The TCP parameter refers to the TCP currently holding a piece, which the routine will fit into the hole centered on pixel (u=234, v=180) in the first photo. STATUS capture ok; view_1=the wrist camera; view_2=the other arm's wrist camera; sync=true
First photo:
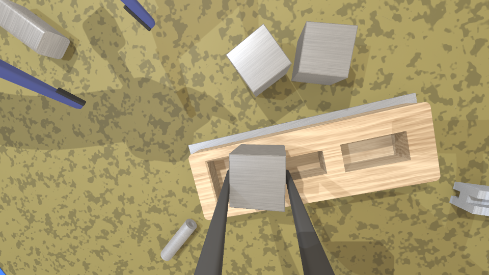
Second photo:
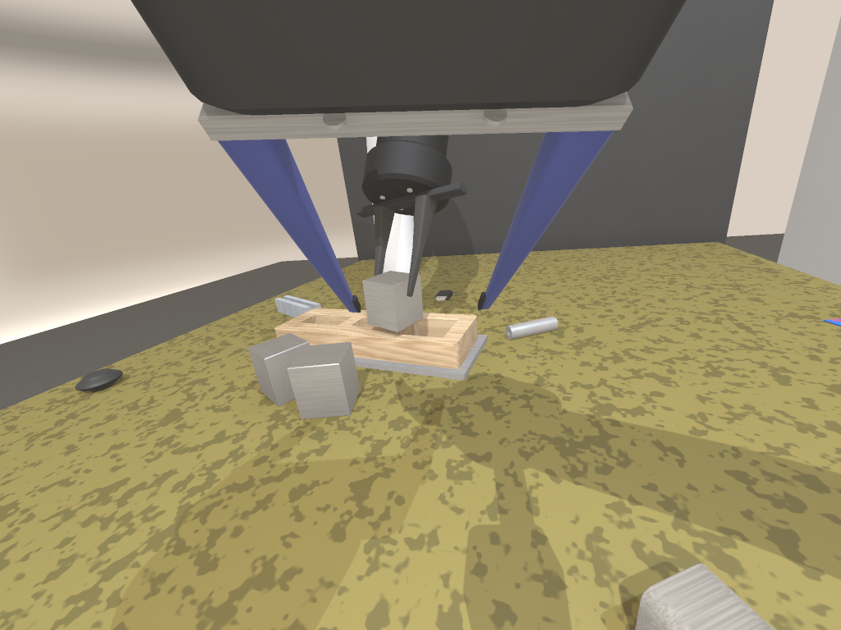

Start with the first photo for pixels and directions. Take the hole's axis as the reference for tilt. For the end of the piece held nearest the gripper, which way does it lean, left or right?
left

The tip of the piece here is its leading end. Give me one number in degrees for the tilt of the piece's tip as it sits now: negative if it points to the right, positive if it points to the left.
-4°

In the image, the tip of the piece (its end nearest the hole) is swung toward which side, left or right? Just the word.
right

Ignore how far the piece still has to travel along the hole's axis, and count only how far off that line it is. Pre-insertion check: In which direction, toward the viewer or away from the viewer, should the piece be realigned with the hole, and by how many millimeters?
Away from the viewer, 22.8 mm

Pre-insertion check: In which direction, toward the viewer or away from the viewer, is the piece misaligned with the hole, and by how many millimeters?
Toward the viewer, 22.8 mm

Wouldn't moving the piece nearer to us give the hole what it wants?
No

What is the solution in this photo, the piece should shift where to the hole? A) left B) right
A

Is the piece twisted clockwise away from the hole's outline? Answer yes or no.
Yes
